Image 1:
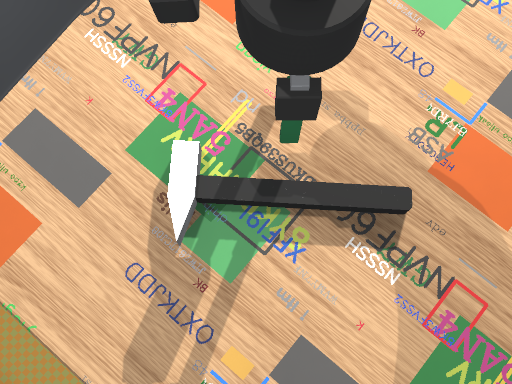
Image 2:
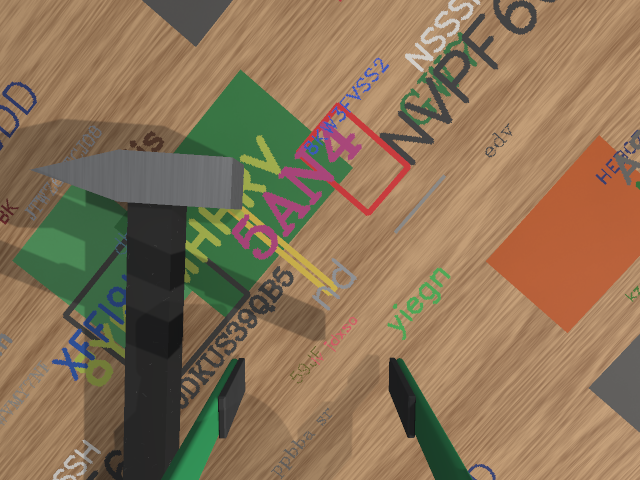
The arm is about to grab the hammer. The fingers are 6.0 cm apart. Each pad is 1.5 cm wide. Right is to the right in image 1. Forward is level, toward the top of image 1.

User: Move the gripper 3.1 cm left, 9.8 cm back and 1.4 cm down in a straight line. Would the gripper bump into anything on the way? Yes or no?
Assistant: Yes
